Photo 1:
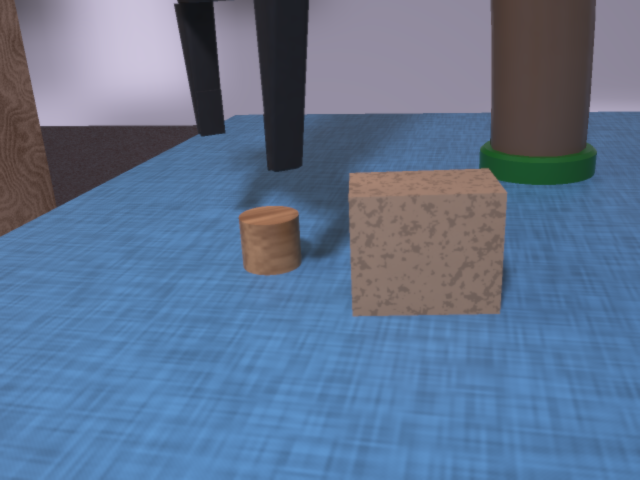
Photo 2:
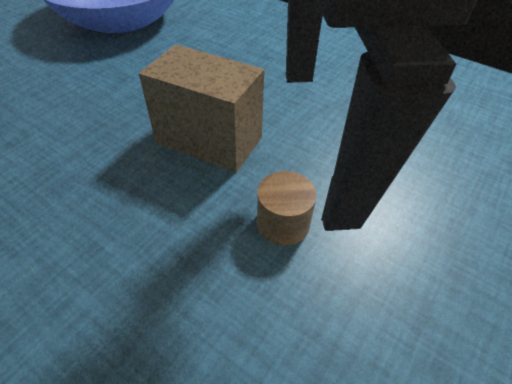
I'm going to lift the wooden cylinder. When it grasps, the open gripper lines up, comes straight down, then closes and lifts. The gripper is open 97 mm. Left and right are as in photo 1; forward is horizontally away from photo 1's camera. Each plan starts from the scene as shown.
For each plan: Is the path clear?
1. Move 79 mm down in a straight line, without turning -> No
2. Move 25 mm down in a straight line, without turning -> Yes
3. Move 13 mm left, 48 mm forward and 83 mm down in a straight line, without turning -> No
